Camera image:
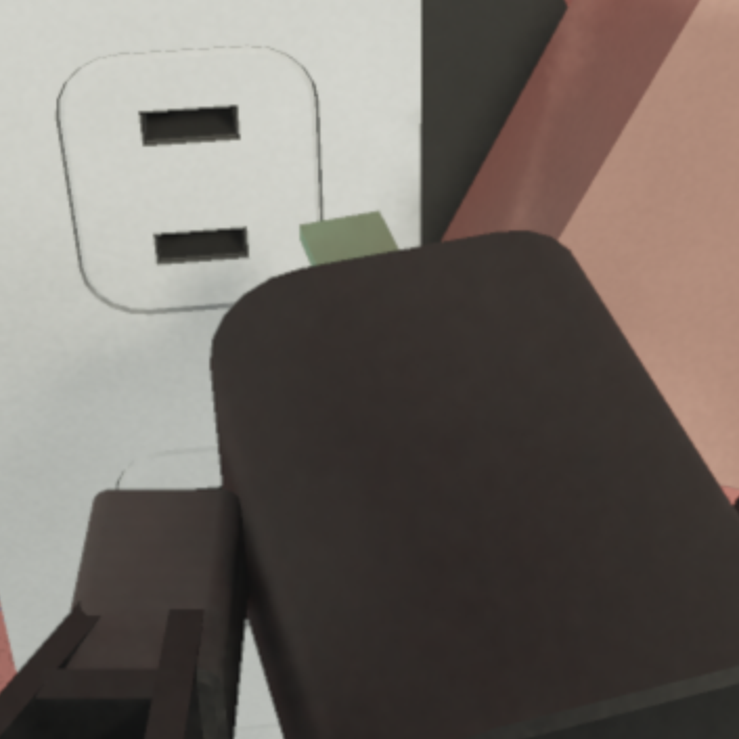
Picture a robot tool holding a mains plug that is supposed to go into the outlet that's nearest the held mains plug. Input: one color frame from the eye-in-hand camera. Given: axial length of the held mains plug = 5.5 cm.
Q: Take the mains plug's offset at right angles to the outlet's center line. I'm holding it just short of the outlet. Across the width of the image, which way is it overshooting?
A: To the right.
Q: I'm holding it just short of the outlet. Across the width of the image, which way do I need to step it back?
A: To the left.
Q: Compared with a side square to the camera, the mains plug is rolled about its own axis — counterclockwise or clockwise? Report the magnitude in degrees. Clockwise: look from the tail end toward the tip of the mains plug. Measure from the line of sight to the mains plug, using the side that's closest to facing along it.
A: Clockwise, 17°
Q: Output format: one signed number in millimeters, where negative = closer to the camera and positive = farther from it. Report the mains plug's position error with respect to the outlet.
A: -2.0
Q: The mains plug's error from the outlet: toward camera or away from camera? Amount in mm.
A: Toward camera, 2.0 mm.
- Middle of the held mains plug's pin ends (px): [340, 288]
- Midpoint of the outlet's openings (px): [196, 187]
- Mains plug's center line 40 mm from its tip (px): [514, 680]
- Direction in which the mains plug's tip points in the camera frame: [-0.29, -0.60, 0.74]
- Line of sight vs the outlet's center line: 34°
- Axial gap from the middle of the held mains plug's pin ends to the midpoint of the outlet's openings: 18.8 mm
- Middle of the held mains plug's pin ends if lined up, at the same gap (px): [203, 323]
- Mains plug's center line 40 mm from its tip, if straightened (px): [406, 698]
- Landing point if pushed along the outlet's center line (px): [319, 155]
